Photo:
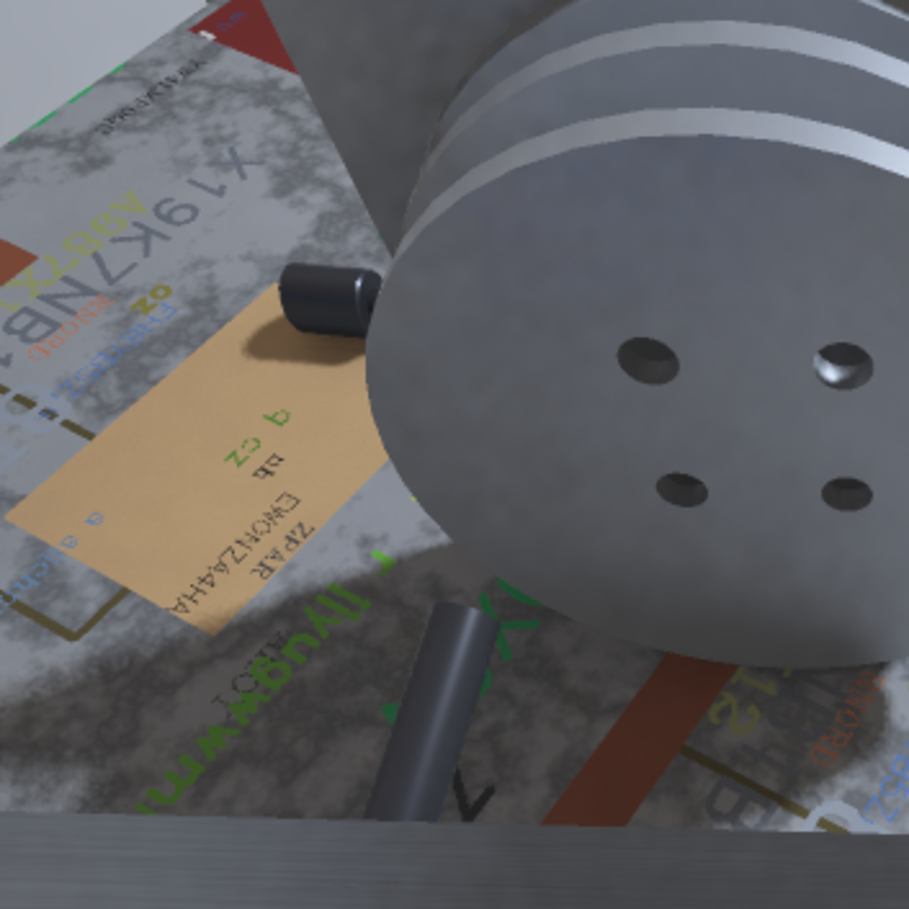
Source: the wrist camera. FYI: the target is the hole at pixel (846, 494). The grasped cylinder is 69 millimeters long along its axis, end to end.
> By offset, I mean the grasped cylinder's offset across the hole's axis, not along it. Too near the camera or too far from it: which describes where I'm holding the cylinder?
Too near the camera.
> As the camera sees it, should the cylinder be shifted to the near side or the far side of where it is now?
the far side
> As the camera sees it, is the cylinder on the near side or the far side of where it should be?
the near side
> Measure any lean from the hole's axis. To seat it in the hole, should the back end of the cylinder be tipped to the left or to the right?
right
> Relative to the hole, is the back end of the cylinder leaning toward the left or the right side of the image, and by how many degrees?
Toward the left side, 7 degrees
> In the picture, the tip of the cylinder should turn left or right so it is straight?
left
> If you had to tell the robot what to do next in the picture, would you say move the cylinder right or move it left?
I'd say move it right.
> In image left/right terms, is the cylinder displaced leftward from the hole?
Yes
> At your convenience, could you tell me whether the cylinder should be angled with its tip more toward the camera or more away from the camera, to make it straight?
Away
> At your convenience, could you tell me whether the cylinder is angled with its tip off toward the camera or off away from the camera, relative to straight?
Toward
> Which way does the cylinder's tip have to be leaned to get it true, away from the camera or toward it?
Away
